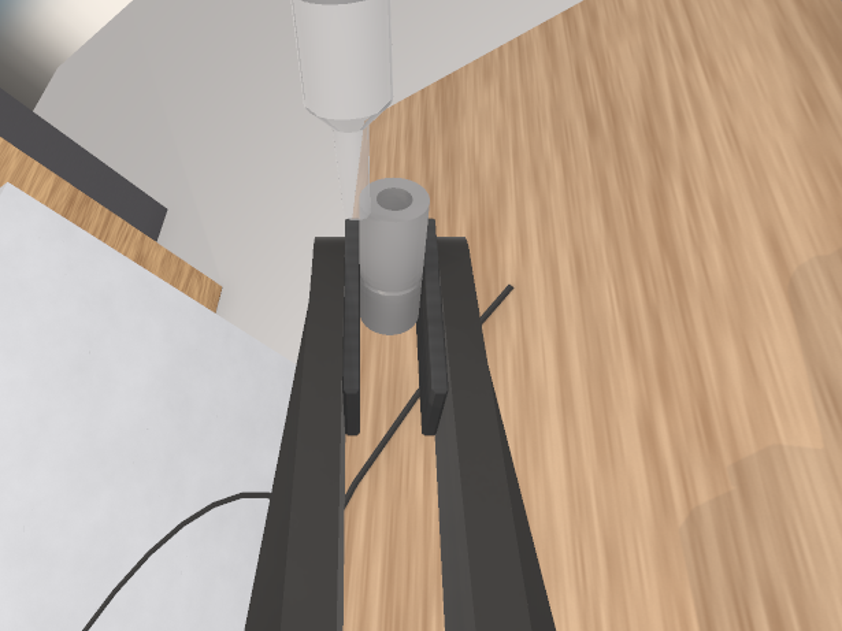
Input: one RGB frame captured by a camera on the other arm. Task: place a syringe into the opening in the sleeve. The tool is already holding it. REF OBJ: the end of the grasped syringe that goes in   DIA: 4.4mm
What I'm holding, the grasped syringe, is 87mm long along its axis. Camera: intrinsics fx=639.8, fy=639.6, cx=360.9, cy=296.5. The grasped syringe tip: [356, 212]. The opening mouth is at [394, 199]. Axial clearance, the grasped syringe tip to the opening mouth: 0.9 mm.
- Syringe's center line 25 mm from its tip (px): [341, 12]
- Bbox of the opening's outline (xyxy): [376, 187, 412, 210]
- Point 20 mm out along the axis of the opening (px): [401, 58]
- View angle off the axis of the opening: 51.5°
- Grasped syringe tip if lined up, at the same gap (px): [394, 193]
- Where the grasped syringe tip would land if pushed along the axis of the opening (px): [356, 218]
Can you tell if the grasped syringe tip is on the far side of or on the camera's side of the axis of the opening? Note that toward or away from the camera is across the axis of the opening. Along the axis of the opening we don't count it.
Camera's side
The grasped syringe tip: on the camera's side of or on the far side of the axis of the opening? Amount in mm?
Camera's side, 4.2 mm
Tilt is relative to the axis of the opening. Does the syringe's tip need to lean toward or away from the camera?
It needs to lean away from the camera.
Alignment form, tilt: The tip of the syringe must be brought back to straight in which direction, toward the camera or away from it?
The tip must be brought back 6.2° away from the camera.
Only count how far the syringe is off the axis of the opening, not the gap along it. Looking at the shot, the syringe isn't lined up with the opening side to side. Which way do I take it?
Right
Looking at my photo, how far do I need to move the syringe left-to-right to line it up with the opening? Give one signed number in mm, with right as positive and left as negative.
+5.0 mm
